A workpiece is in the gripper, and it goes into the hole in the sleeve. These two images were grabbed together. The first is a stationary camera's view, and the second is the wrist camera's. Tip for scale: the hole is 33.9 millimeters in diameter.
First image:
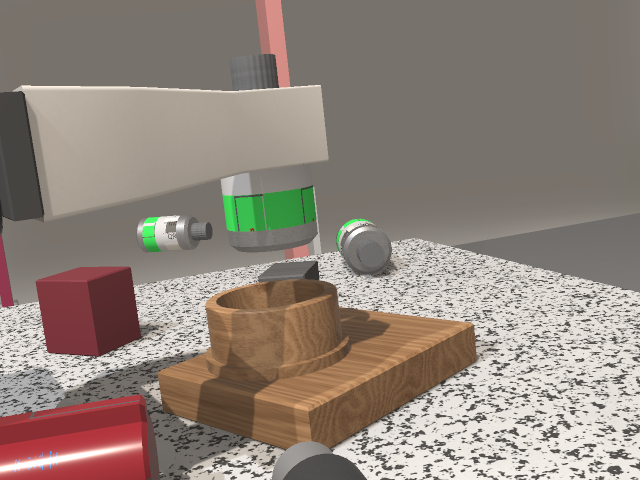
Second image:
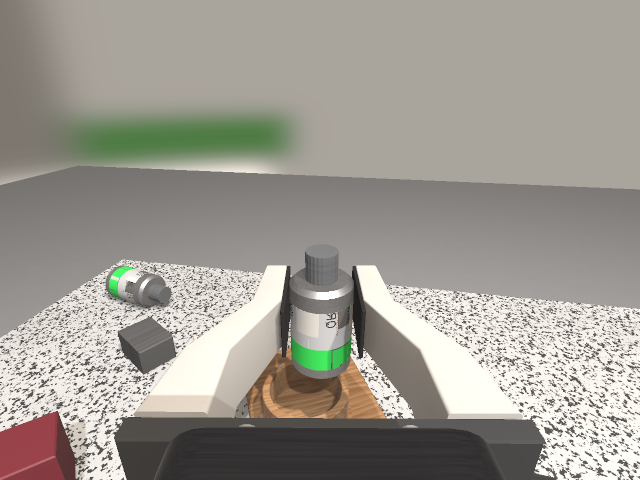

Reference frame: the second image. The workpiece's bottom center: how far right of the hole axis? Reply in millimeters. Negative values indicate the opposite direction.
+7.0
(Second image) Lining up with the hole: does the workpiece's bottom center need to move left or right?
left
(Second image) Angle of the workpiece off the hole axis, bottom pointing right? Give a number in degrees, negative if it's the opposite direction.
0
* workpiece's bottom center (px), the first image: [274, 244]
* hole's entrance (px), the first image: [271, 294]
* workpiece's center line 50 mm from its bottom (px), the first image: [254, 72]
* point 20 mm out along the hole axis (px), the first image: [263, 230]
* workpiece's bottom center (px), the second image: [320, 360]
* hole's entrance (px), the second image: [305, 387]
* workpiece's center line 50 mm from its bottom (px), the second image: [321, 260]
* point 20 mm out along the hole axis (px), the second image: [305, 353]
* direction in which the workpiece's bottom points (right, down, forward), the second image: [0.00, 0.92, 0.39]
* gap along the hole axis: 16.2 mm
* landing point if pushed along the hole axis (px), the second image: [320, 387]
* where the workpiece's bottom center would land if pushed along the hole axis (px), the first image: [280, 298]
